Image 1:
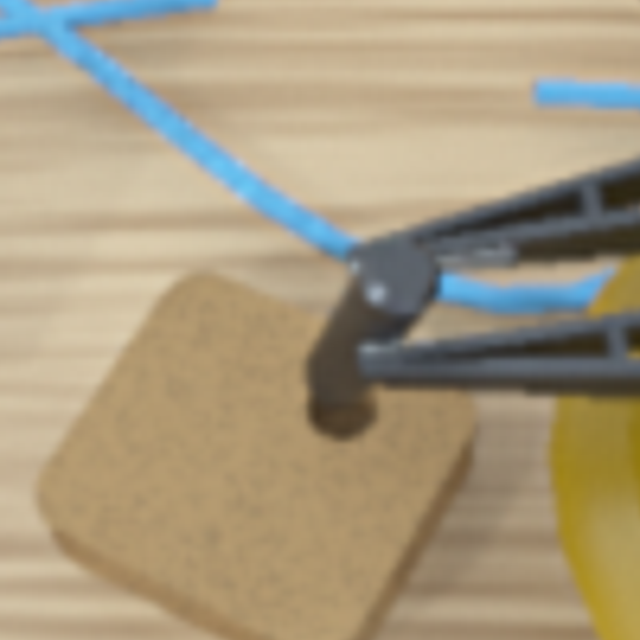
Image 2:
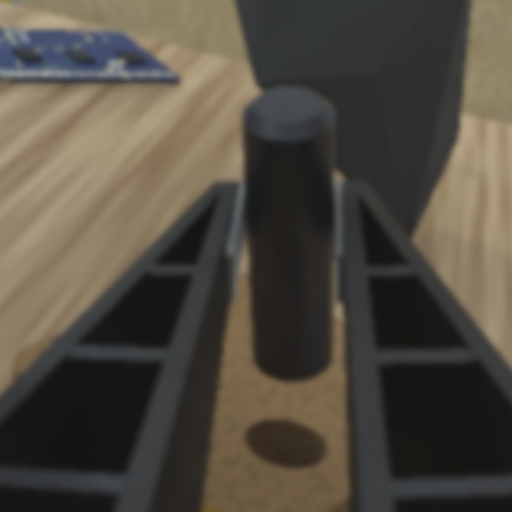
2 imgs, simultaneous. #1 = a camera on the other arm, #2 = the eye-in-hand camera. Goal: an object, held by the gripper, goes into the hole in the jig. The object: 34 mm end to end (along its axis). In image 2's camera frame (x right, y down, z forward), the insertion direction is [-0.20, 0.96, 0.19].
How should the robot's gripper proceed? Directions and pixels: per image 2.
Swing the object's top 9.8 degrees to the right and 15.3 degrees further from the camera, pivoting on its tip. Shift the object 1 mm to the right. Then push it straight in.
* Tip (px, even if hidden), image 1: [336, 376]
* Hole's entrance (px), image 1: [342, 407]
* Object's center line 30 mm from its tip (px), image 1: [394, 285]
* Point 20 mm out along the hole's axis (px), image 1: [333, 329]
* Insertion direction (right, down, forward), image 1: [-0.01, 0.37, 0.93]
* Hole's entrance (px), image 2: [286, 442]
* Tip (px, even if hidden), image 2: [293, 361]
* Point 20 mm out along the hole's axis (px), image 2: [320, 295]
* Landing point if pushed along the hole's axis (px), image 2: [275, 439]
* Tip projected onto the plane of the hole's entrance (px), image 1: [340, 416]
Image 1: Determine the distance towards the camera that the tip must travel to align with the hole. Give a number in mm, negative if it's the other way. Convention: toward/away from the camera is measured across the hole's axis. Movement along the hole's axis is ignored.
-1
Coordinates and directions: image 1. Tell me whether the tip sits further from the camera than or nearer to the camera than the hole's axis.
Nearer
